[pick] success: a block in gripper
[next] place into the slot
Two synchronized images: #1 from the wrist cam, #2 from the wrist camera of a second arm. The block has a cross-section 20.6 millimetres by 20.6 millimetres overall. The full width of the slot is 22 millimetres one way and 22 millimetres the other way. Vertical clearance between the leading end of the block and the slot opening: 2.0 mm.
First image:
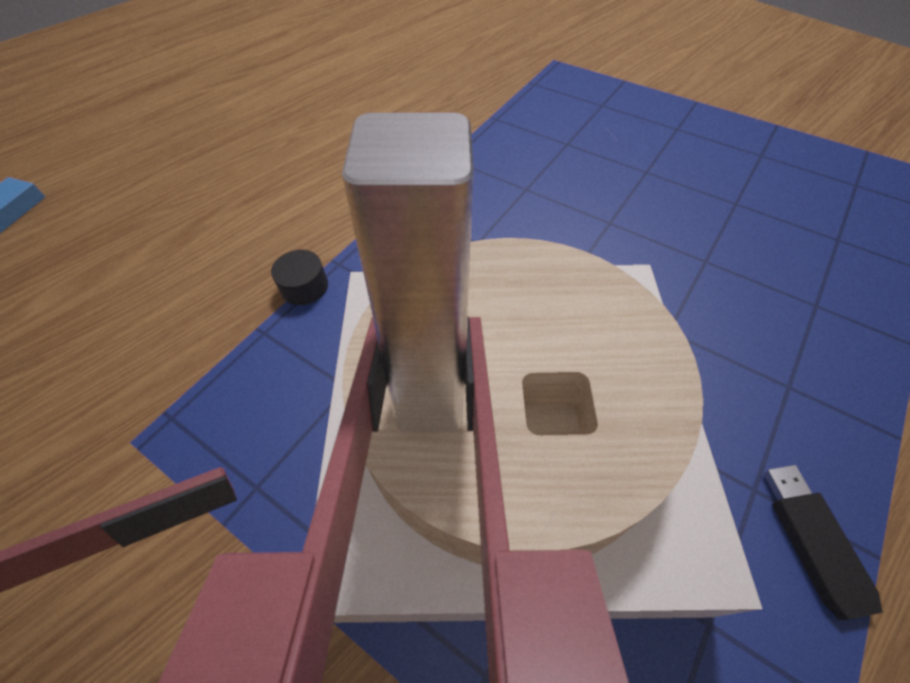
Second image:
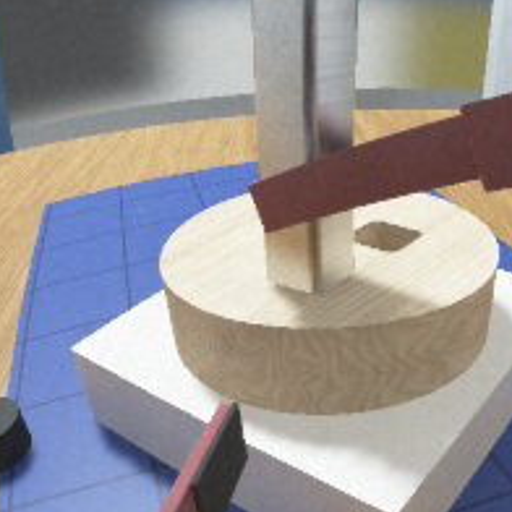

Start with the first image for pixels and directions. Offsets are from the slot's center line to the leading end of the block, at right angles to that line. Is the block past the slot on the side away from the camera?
No

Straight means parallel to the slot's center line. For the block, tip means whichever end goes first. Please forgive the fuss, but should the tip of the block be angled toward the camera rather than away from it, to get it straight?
No

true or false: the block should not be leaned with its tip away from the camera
false

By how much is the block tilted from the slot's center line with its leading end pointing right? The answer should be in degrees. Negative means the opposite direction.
-1

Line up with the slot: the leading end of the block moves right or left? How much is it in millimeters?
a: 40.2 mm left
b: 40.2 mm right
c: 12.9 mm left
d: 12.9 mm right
b

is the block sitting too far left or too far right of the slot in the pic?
too far left
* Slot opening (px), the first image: (558, 402)
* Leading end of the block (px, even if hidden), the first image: (429, 401)
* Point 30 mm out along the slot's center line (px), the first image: (576, 350)
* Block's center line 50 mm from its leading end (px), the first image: (421, 294)
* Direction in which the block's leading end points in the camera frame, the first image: [-0.01, 0.59, 0.81]
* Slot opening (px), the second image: (383, 235)
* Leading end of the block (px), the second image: (311, 275)
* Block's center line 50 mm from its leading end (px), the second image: (305, 109)
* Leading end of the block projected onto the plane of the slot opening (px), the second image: (311, 281)
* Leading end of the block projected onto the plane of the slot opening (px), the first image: (430, 404)

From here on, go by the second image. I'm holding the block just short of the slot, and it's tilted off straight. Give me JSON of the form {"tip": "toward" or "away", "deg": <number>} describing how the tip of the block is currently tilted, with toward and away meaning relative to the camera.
{"tip": "toward", "deg": 3}

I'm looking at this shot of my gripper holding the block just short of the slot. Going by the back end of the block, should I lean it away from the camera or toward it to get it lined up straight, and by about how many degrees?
Toward the camera, 3°
